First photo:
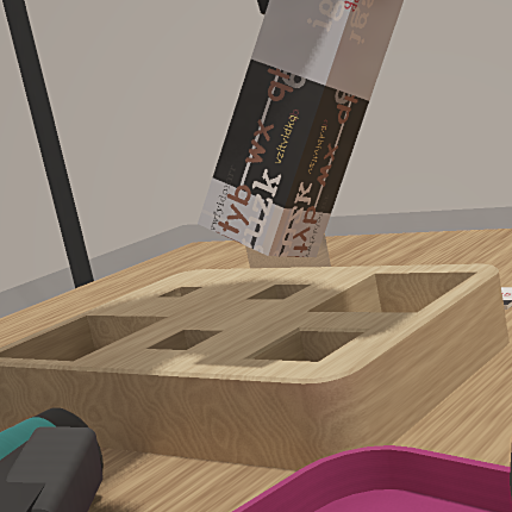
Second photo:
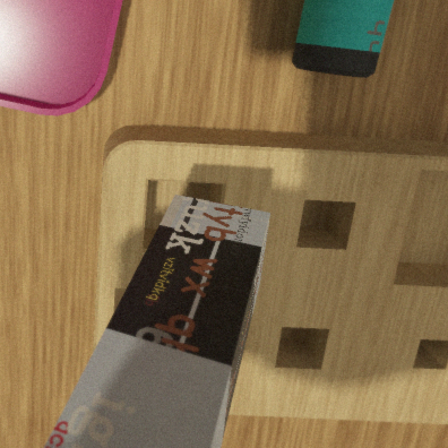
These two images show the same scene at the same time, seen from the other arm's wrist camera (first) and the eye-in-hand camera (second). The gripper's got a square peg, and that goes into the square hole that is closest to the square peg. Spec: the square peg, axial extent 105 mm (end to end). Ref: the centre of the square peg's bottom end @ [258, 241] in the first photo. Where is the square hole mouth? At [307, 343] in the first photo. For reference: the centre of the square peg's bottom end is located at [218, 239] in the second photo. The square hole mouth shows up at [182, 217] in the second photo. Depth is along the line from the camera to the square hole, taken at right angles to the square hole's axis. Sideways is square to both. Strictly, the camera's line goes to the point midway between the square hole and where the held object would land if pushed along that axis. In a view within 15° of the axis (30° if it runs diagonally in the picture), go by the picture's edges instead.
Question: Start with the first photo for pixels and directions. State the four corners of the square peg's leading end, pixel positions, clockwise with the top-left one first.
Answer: [197, 223], [249, 227], [316, 257], [268, 256]
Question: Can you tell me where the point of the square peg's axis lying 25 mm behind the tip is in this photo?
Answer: [283, 165]
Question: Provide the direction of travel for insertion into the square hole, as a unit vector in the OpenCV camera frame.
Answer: [0.16, 0.96, 0.22]
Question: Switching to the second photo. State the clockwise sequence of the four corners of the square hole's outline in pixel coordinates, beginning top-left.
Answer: [148, 180], [223, 184], [214, 253], [142, 249]
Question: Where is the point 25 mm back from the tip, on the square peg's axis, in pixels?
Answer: [197, 298]
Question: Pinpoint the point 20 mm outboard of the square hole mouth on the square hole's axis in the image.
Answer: [190, 239]
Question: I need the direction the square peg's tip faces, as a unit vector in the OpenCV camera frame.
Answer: [0.39, -0.53, 0.75]
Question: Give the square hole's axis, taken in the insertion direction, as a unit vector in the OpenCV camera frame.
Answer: [0.00, -0.29, 0.96]
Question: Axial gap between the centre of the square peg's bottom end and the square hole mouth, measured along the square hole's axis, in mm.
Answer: 36.9 mm
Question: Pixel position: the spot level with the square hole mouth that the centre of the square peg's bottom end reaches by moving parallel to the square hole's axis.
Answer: [197, 198]
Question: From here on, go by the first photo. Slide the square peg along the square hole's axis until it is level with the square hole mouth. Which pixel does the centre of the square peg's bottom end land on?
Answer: [281, 351]
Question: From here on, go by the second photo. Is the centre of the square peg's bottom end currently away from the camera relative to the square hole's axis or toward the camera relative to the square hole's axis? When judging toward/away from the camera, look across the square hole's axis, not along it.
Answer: toward
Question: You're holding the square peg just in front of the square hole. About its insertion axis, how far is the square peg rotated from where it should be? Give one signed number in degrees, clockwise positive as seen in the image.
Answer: -3°
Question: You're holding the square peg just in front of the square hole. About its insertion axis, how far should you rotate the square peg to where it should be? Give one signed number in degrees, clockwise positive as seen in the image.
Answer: +3°
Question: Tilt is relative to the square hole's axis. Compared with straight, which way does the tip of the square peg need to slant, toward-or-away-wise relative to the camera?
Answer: Away from the camera
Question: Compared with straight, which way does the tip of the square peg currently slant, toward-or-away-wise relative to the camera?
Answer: Toward the camera
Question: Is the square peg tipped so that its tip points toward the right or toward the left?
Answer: Its tip points toward the right.
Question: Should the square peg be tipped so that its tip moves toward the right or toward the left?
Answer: Its tip should move toward the left.
